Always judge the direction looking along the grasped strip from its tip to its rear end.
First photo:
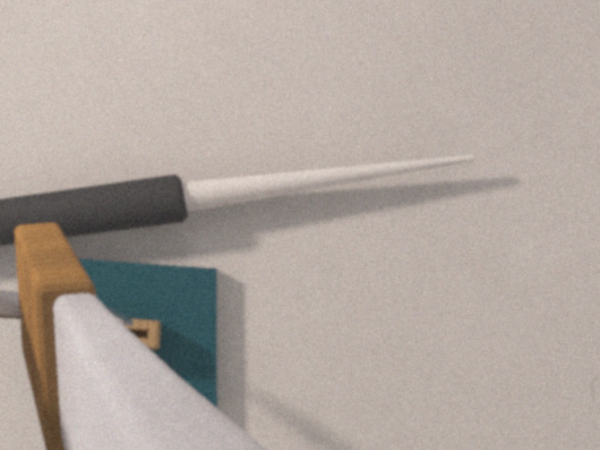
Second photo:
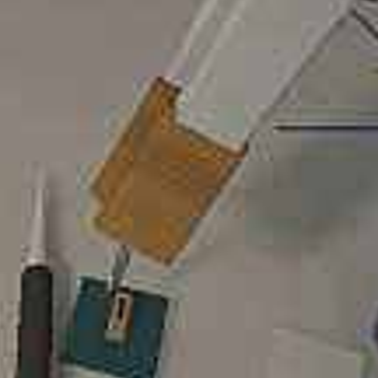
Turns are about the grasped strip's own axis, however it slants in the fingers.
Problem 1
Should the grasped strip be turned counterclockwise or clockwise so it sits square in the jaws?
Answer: Clockwise
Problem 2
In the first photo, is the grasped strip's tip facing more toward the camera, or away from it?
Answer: Away
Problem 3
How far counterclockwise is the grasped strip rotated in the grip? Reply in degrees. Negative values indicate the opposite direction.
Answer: 33
